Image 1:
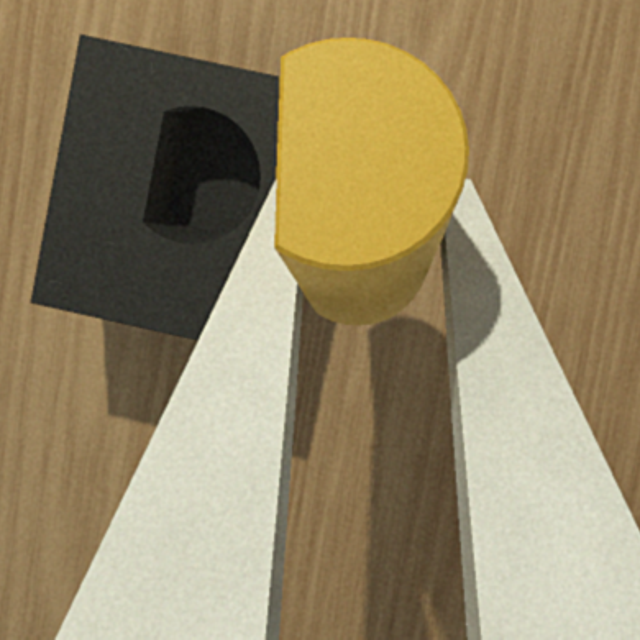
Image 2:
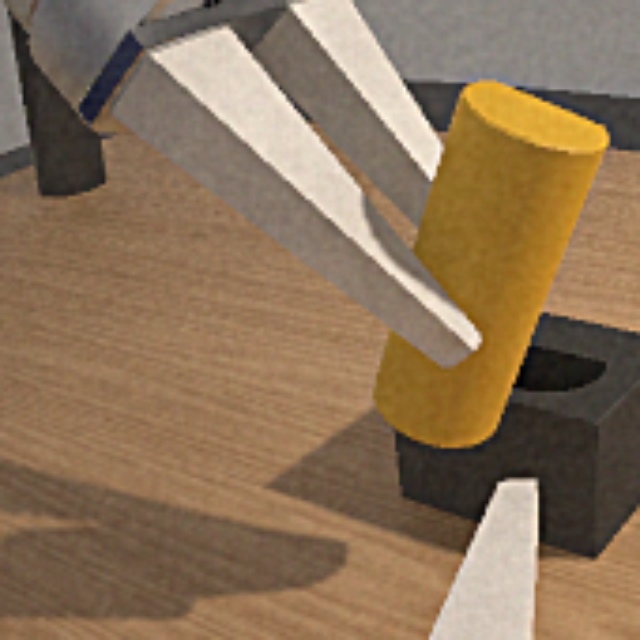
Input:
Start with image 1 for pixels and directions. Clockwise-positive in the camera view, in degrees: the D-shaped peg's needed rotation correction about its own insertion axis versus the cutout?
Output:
12°

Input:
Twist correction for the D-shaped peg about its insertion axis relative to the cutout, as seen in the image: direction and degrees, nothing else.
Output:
clockwise 12°

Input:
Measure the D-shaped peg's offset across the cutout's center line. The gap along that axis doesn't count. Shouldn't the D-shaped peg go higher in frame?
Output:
Yes

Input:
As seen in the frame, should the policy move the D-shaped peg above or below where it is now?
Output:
Above

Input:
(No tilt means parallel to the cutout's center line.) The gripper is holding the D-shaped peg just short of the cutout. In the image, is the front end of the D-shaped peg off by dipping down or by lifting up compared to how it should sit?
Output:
down

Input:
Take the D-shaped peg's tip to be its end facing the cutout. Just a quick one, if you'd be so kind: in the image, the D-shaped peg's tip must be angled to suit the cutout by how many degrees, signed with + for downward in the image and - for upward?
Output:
-20°

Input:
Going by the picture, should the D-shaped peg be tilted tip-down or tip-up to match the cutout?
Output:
tip-up

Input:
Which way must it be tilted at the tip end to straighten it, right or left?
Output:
right

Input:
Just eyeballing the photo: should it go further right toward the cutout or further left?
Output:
It should go further left.

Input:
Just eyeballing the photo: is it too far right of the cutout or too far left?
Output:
It's too far right.

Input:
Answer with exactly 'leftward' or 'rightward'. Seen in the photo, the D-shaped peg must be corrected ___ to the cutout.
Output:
leftward
